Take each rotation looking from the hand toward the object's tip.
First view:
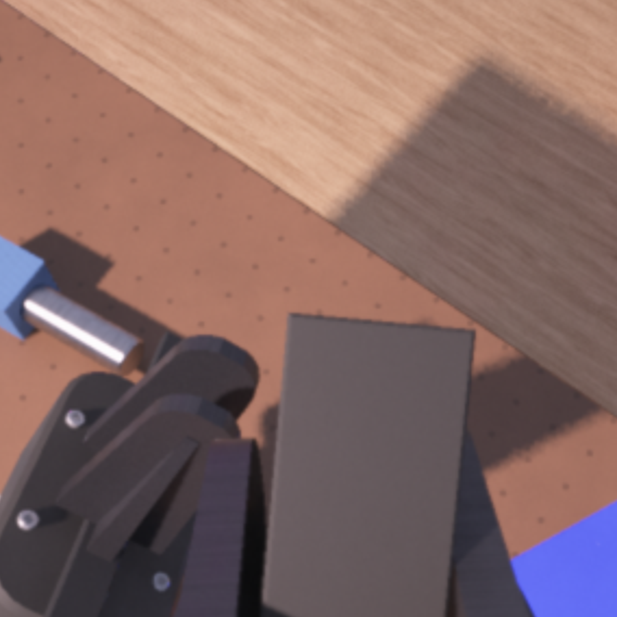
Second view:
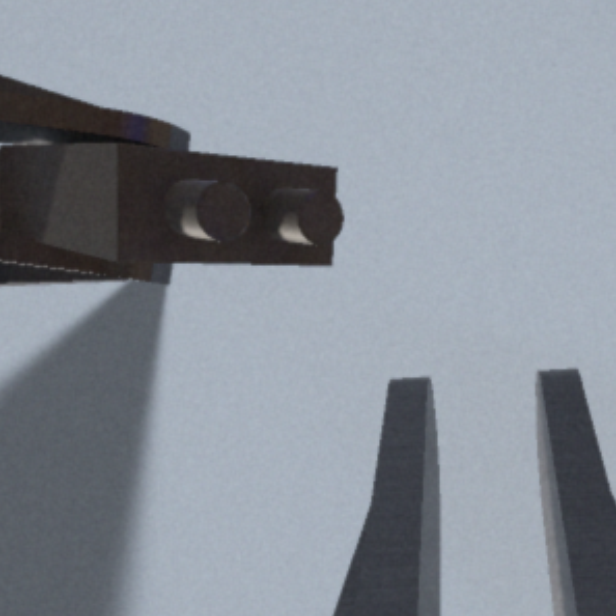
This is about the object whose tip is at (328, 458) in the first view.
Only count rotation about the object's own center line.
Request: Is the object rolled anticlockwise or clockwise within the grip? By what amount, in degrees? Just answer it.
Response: 8 degrees clockwise
